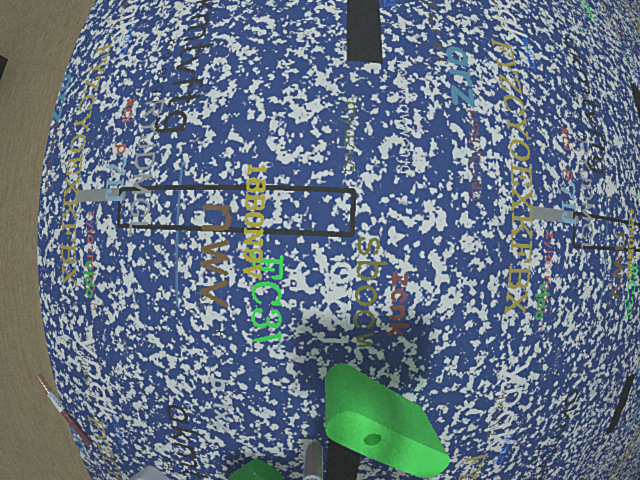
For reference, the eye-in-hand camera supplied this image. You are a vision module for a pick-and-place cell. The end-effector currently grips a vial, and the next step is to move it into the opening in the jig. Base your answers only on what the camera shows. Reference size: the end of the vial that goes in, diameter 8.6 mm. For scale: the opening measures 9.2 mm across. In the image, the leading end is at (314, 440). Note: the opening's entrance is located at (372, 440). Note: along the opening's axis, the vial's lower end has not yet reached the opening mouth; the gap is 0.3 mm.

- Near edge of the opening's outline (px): (372, 434)
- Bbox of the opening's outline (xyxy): [364, 434, 381, 446]
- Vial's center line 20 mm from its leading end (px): (313, 462)
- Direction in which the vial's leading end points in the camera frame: [0.01, 0.11, 0.99]
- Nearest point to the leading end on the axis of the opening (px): (372, 441)
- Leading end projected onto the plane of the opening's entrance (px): (314, 440)

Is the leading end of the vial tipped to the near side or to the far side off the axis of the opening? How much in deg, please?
7 degrees to the far side

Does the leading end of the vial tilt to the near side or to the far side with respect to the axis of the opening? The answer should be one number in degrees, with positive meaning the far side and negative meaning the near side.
7

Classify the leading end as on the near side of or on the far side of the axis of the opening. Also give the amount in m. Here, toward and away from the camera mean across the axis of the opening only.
0.0044 m to the near side

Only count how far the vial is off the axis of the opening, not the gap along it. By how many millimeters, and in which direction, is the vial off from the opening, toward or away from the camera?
4.4 mm toward the camera

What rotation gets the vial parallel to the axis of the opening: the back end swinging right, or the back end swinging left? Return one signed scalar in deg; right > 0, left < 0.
-1
